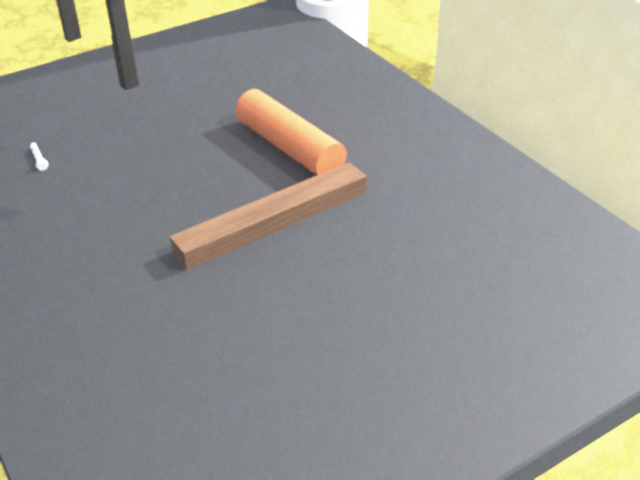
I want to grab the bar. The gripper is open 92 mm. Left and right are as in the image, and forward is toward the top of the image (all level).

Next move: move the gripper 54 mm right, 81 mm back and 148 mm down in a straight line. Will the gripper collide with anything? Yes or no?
Yes
